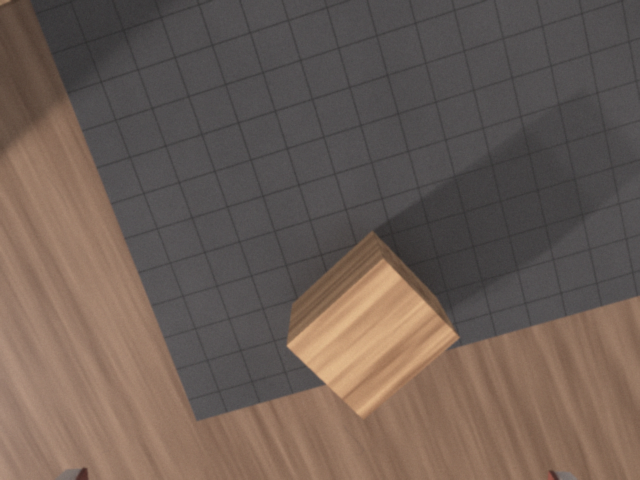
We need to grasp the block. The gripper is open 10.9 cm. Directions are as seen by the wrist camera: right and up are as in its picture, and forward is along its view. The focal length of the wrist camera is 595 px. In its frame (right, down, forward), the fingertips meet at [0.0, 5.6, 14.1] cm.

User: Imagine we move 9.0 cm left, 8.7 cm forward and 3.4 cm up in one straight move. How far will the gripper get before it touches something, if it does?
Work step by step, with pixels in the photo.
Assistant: Path of the gripper's tip: [318, 476] to [84, 298]
Height above the table: 12.2 cm to 3.0 cm
Nothing is in the way.
Answer: All the way

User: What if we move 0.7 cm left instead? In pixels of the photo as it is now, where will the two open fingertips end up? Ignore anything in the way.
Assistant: [57, 475] and [516, 477]
